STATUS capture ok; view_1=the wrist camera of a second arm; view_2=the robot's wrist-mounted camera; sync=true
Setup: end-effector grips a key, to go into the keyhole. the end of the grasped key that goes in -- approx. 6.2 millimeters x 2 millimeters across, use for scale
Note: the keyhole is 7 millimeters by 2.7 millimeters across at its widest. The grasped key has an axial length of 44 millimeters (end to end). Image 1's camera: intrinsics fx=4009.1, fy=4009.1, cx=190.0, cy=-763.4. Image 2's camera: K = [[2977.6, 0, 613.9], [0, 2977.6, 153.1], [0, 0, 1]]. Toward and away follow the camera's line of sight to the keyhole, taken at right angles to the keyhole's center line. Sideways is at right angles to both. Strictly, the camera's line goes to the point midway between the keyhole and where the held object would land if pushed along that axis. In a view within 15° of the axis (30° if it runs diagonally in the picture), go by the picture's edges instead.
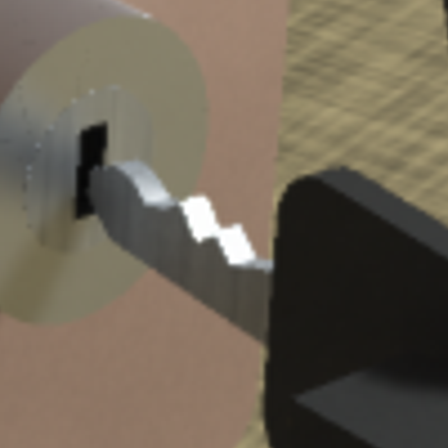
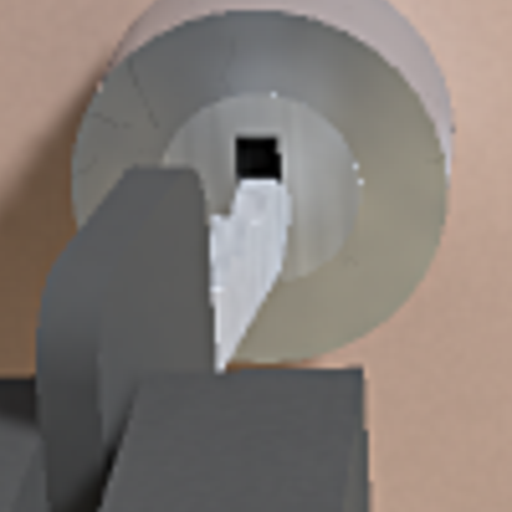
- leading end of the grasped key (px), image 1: (100, 179)
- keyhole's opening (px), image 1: (90, 170)
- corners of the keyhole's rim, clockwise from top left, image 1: (79, 129), (108, 120), (101, 211), (72, 221)
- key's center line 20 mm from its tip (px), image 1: (270, 294)
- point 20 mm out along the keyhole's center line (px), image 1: (287, 279)
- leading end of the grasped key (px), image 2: (272, 203)
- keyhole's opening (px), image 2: (260, 189)
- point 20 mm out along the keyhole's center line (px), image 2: (226, 315)
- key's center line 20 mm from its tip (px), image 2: (196, 325)
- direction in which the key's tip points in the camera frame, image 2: [0.10, -0.32, 0.94]
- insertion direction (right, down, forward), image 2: [-0.02, -0.33, 0.94]
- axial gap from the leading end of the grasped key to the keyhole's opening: 0.3 mm
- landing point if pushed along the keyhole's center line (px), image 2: (273, 201)
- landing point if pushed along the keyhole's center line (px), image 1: (97, 178)

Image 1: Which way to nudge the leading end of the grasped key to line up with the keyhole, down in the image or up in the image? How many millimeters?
0.2 mm up

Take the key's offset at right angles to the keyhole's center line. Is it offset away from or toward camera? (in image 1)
Away

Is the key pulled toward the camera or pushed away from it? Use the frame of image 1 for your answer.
pushed

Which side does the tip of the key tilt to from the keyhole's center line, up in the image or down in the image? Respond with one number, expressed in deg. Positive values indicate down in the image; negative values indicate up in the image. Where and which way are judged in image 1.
-3.2

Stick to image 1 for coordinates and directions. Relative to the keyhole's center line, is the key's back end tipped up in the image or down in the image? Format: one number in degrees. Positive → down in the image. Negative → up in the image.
3.2

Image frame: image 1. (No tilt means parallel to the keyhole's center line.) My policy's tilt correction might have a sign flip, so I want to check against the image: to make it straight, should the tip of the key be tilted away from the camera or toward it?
The tip should be tilted toward the camera.

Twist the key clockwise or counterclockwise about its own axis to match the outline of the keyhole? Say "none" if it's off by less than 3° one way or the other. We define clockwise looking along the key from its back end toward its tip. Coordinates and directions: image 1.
none
